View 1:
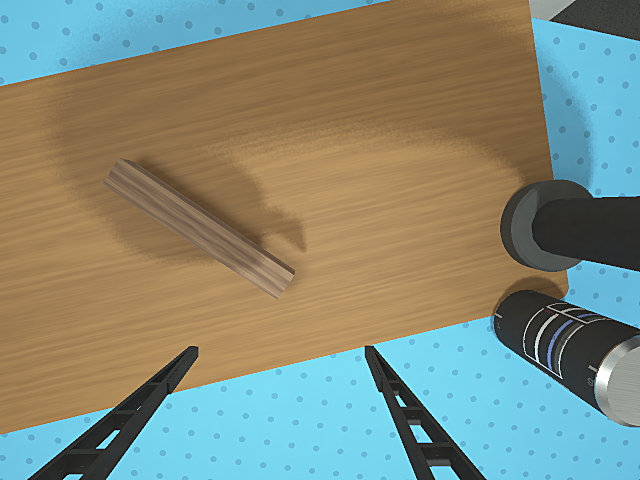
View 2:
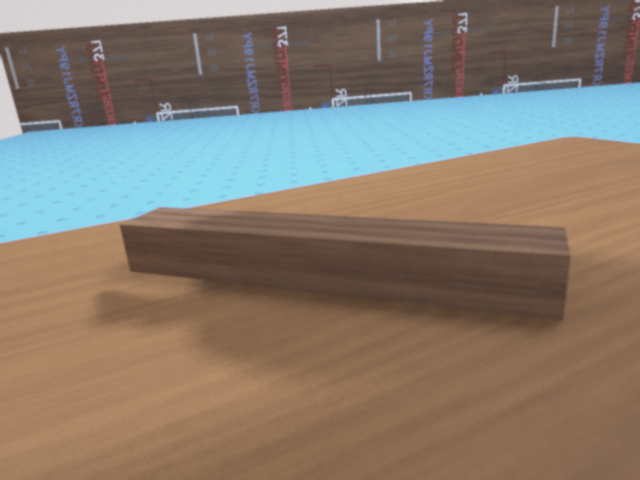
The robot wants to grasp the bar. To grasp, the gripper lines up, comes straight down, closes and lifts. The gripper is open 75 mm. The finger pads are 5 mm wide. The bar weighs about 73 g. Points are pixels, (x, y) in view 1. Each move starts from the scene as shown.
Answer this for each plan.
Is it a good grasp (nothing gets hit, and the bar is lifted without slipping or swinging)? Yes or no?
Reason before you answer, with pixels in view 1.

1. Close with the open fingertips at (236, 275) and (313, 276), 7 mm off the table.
Way in: clear.
The fingers overlap it by 16 mm from their tips.
They meet a corner or a slope.
That's too steep for friction to hold.
Answer: No

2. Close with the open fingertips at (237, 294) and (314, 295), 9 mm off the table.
Way in: clear.
The fingers overlap it by 15 mm from their tips.
They meet a corner or a slope.
That's too steep for friction to hold.
Answer: No

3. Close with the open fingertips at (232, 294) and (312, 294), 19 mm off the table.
Way in: clear.
The fingers overlap it by 5 mm from their tips.
They meet a corner or a slope.
That's too steep for friction to hold.
Answer: No

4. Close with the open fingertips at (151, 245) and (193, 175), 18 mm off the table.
Way in: clear.
The fingers overlap it by 6 mm from their tips.
Width at the pads: 27 mm
Once gripped, the pads press on it head-on.
Weight: about 73 g
Center of mass: (205, 230), 32 mm horizontally from the middle of where it's gripped
The pads can hold that.
Answer: Yes

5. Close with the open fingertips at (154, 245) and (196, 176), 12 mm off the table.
Way in: clear.
The fingers overlap it by 12 mm from their tips.
Width at the pads: 27 mm
Once gripped, the pads press on it head-on.
Weight: about 73 g
Center of mass: (205, 230), 32 mm horizontally from the middle of where it's gripped
The pads can hold that.
Answer: Yes

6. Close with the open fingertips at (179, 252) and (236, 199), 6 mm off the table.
Way in: clear.
The fingers overlap it by 17 mm from their tips.
Width at the pads: 29 mm
Once gripped, the pads press on it about 10° from head-on.
Weight: about 73 g
Center of mass: (205, 230), 2 mm horizontally from the middle of where it's gripped
The pads can hold that.
Answer: Yes
